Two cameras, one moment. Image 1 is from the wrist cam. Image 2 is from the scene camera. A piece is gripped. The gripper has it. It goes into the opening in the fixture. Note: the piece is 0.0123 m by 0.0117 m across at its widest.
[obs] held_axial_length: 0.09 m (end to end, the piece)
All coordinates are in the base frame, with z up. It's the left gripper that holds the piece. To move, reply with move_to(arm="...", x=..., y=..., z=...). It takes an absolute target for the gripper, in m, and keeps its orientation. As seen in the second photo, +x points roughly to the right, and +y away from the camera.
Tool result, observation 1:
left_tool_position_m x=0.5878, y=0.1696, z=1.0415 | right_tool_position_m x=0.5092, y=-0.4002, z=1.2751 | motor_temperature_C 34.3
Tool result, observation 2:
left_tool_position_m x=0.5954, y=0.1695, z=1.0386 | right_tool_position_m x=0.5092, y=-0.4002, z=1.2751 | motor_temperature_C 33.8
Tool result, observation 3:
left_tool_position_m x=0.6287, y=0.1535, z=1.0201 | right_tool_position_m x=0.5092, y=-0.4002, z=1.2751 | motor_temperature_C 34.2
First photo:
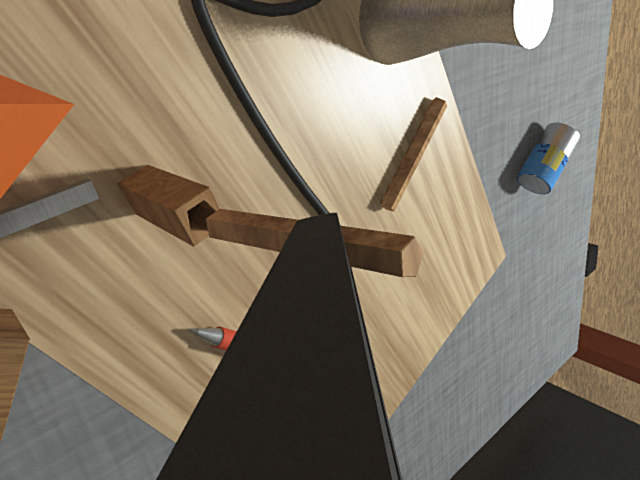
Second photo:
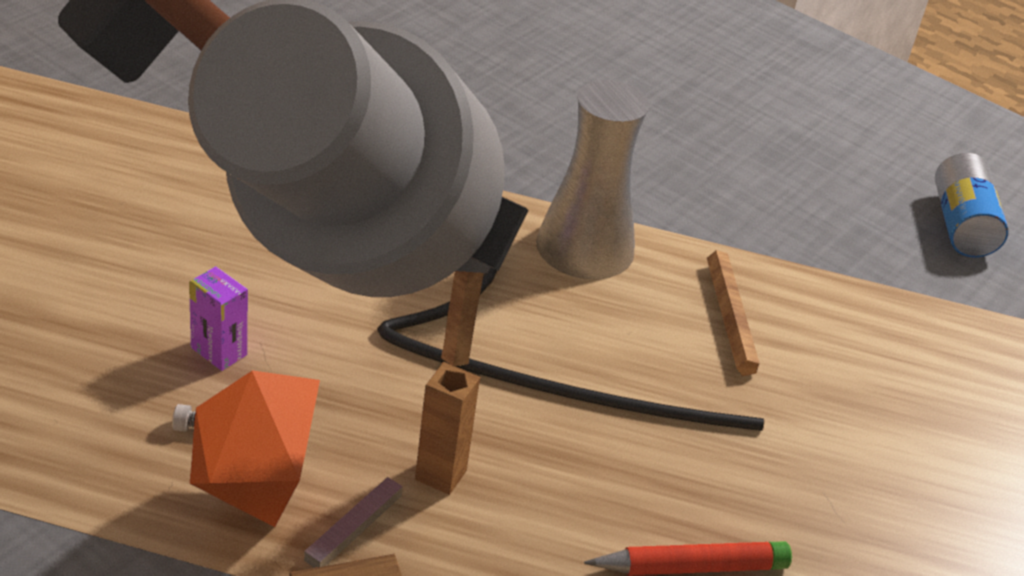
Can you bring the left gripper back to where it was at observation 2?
move_to(arm="left", x=0.5954, y=0.1695, z=1.0386)
